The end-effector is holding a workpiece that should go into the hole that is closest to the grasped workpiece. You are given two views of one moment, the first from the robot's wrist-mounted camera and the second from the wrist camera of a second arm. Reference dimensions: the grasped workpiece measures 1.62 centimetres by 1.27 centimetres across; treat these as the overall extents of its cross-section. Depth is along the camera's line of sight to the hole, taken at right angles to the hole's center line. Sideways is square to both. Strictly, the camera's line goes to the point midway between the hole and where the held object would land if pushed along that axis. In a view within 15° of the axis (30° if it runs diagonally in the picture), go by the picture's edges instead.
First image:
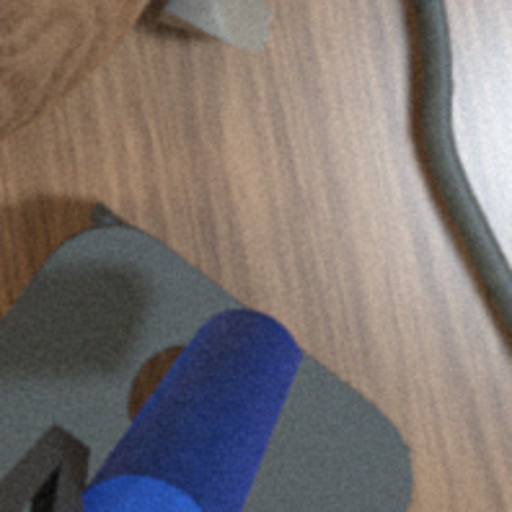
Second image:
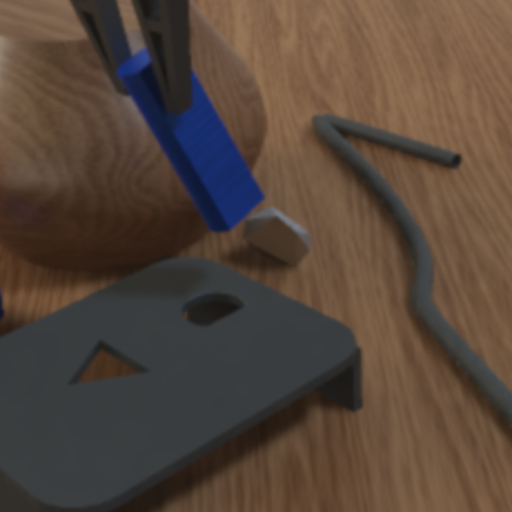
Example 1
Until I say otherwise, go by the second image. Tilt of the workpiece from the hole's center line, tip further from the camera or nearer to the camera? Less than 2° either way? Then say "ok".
ok

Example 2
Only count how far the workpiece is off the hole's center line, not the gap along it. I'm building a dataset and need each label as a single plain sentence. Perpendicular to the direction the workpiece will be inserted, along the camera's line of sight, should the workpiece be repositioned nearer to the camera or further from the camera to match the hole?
It should be repositioned nearer to the camera.

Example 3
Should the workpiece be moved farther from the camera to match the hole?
No

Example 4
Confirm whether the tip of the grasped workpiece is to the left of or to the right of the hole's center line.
right

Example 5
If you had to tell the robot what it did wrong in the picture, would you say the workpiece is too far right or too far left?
I'd say it's too far right.

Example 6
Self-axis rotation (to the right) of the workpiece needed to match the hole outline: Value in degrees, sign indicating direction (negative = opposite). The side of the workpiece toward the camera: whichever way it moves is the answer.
0
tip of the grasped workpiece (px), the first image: (245, 370)
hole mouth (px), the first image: (182, 402)
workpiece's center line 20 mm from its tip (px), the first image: (211, 435)
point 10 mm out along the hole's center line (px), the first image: (192, 425)
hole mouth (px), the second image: (213, 308)
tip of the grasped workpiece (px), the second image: (236, 212)
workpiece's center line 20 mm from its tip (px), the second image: (199, 149)
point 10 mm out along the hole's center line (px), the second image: (211, 274)
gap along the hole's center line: 22.1 mm
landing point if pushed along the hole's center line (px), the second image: (241, 288)
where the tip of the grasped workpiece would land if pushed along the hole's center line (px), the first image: (216, 327)
